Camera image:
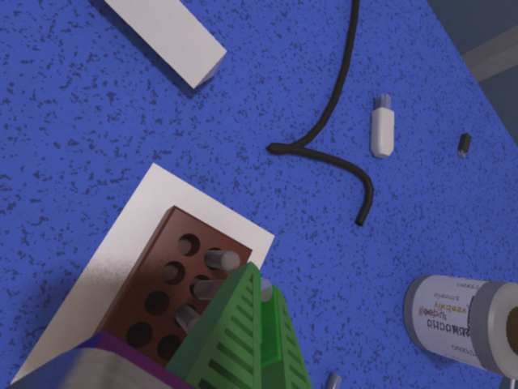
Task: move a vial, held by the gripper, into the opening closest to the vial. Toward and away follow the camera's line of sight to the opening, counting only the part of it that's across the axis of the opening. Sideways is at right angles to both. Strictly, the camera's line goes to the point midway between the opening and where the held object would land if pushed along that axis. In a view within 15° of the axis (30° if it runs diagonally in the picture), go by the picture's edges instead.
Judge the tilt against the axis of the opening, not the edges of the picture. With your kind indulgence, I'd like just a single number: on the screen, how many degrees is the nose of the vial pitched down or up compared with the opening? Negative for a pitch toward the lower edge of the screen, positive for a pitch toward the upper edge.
-14°
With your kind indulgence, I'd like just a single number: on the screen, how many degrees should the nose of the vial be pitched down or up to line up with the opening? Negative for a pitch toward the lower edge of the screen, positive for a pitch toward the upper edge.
+14°
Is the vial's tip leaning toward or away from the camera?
It's leaning toward the camera.
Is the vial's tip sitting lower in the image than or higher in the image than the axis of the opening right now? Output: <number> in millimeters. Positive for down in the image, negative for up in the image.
1.3
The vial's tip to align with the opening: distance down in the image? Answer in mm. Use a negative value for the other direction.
-1.3
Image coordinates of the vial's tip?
(200,289)
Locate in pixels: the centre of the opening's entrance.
(200,286)
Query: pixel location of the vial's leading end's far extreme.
(206,293)
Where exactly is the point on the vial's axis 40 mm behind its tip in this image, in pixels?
(262,289)
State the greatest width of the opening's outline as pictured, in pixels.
24 px
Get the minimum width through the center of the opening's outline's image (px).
22 px
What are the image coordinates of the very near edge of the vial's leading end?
(194,286)
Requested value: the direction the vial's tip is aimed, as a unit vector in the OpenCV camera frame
[-0.69, 0.20, 0.70]
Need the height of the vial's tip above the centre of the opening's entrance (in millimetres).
2.9 mm
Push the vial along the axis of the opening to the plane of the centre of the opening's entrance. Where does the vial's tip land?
(199,289)
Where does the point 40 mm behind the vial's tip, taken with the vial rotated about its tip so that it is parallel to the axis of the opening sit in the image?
(230,305)
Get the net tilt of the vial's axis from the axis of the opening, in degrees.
20 degrees
